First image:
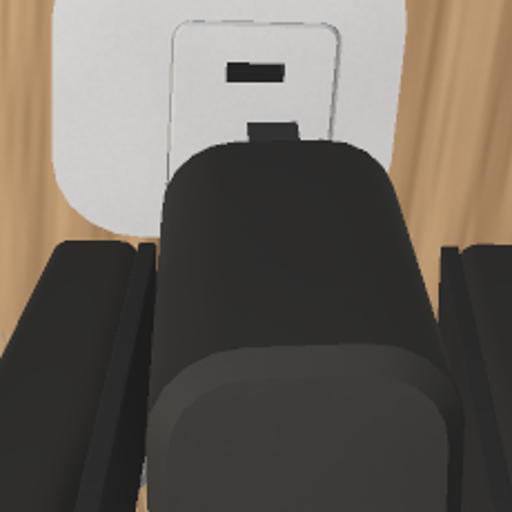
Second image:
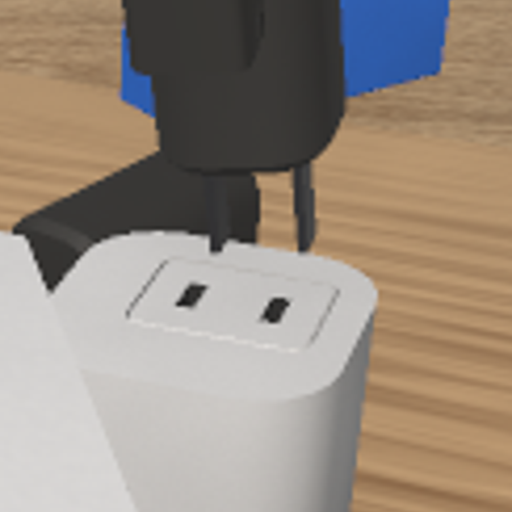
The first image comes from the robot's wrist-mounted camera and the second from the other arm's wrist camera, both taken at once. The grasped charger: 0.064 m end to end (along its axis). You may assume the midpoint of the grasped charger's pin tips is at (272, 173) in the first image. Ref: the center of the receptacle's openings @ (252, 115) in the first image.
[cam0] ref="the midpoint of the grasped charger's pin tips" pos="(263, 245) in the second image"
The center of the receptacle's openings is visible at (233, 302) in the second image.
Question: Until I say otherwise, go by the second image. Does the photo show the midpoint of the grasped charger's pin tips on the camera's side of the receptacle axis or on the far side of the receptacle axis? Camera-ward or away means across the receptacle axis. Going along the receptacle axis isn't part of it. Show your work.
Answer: The second image: tip at (263, 245), receptacle at (233, 302)
The first image: tip at (272, 173), receptacle at (252, 115)
Let g be the gap along the axis, d the offset away from the second image's camera, and s the offset to the right in the second image
s ≈ 3.7 mm
In the second image it looks 8.5 mm out along the axis: 0.88 g + 0.47 d = 8.5
In the first image it looks 1.6 mm across the axis (right is positive): 1.0 d + 0.07 s = 1.6
Solving: g = 8.9 mm, d = 1.3 mm
Final answer: Far side
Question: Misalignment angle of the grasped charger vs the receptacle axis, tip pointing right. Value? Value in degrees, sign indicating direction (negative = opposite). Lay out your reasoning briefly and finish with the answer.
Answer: Tip at (263, 245)
20 mm back along its center line: (252, 117)
If it were straight, that would be at (274, 116)
The difference has a component of 22.5 px left
At about 7.3 px/mm, that's 22.5 / 7.3 = 3.1 mm
Its back end leans asin(3.1 / 20) = 9° that way, so its tip points right
Final answer: 9
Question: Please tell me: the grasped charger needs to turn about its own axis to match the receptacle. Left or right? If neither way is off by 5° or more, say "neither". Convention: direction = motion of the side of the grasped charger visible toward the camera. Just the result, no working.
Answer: neither
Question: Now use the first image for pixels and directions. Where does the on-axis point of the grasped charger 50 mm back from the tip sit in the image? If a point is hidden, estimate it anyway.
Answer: (297, 390)
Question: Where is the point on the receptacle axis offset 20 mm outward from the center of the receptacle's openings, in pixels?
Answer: (263, 198)
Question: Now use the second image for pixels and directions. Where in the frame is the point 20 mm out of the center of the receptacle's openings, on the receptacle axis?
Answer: (242, 178)
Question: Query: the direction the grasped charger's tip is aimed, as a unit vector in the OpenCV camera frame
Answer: [0.19, 0.83, 0.52]
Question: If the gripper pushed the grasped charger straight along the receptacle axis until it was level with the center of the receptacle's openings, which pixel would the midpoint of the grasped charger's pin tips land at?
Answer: (259, 300)
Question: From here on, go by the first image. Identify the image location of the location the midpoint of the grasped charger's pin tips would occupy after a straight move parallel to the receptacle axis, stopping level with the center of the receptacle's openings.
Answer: (267, 136)
